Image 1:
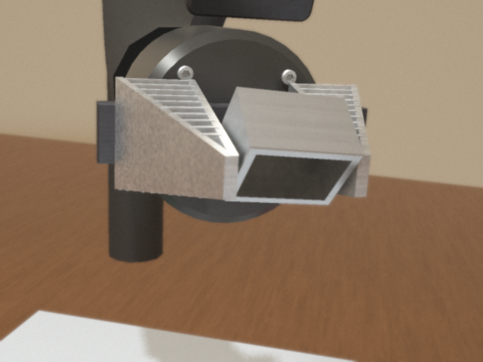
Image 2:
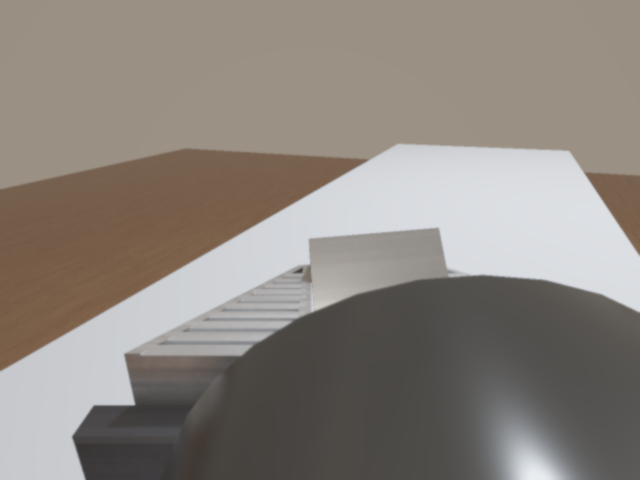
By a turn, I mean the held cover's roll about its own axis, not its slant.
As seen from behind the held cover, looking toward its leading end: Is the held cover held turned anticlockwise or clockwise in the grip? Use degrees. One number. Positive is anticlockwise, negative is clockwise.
5
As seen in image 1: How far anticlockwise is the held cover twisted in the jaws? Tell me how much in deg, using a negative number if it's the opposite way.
-5
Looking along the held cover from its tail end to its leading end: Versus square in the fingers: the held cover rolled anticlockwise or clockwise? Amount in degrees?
Anticlockwise, 5°
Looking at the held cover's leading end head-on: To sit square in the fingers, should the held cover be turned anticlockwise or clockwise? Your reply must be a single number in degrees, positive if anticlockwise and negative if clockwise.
5
